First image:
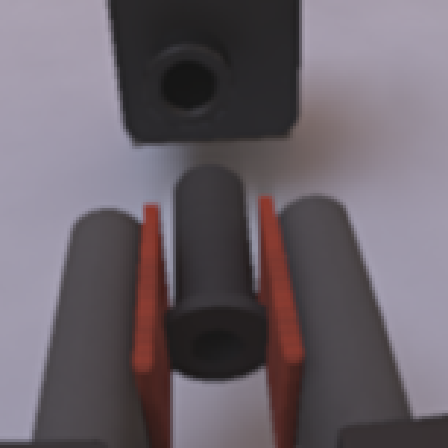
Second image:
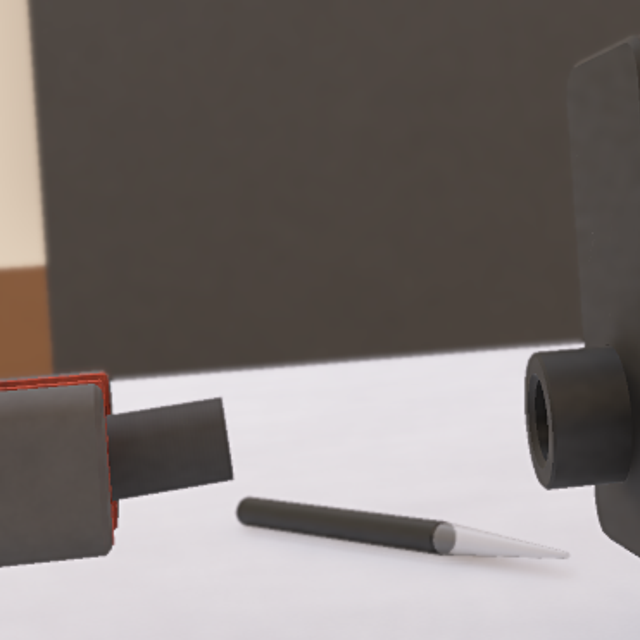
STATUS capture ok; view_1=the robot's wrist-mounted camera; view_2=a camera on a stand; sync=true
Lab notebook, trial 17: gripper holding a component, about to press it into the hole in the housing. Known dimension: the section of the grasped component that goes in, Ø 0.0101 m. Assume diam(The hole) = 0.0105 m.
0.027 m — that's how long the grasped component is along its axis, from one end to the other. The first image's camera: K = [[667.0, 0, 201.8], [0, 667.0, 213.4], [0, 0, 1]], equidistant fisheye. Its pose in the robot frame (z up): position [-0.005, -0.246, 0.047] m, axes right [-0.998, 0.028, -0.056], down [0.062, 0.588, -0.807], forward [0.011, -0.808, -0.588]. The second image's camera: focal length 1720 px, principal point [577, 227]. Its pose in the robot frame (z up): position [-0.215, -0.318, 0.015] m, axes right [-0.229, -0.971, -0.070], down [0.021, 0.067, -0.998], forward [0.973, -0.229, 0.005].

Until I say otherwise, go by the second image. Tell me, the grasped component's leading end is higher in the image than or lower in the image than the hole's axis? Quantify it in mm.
higher, 1 mm
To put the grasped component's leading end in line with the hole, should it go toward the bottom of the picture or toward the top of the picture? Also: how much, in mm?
down, 1 mm
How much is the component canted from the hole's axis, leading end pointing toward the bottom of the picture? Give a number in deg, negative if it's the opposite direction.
-4
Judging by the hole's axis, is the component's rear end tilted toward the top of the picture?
no
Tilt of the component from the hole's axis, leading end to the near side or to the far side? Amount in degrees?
near side, 1°
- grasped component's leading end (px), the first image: [209, 193]
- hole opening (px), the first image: [188, 88]
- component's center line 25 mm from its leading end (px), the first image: [216, 331]
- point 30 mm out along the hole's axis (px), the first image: [190, 173]
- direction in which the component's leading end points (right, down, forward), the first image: [-0.03, -0.65, 0.76]
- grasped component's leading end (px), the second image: [228, 438]
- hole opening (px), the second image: [538, 420]
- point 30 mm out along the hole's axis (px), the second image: [297, 443]
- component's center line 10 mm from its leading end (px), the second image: [142, 452]
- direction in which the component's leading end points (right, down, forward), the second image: [0.96, -0.14, 0.22]
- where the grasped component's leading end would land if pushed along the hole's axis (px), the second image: [541, 408]
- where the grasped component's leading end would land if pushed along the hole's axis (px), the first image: [201, 79]
